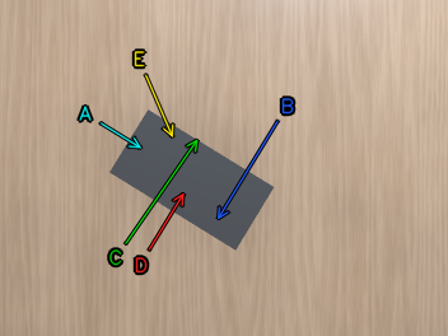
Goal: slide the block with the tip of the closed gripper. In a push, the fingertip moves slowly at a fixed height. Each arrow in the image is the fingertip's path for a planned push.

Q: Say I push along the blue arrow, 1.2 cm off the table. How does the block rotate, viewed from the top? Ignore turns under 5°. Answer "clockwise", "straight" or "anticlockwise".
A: clockwise
